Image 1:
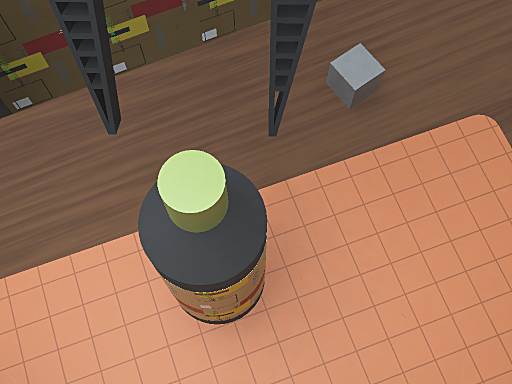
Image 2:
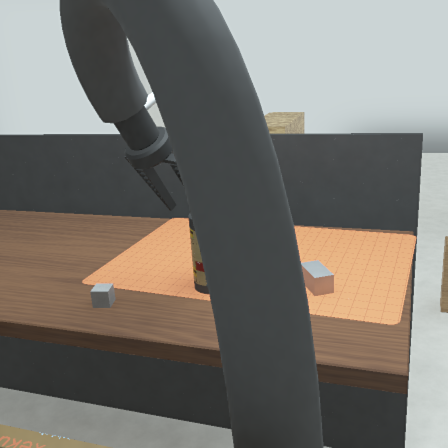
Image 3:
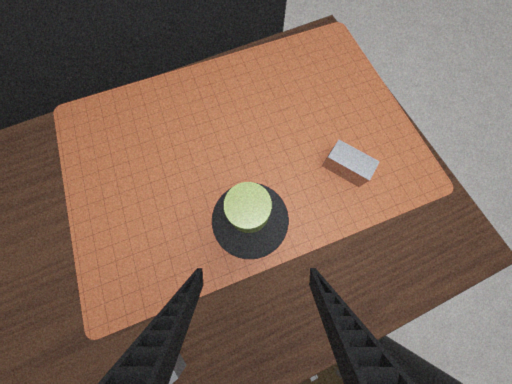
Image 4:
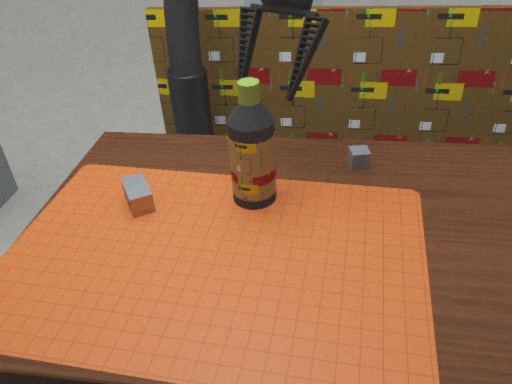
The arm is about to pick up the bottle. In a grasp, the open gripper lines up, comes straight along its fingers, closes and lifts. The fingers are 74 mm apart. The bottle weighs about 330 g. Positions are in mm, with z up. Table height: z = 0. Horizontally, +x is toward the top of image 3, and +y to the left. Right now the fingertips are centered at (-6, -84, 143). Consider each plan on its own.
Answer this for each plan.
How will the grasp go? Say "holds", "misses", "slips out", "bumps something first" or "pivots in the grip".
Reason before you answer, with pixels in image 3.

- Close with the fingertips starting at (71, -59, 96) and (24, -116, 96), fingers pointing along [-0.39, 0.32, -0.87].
Open fingertips: (231, 190) and (290, 238)
Their height above the table: 96 mm
Way in: clear.
The fingers overlap it by 39 mm from their tips.
Width at the pads: 61 mm
Once gripped, the pads press on it about 15° from head-on.
Weight: about 330 g
Center of mass: (251, 226)
The pads can hold that.
Answer: holds

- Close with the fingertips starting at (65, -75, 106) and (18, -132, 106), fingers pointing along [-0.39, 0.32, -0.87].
Open fingertips: (246, 193) and (310, 244)
Their height above the table: 106 mm
Way in: a finger hits the bottle at (248, 183).
Answer: bumps something first
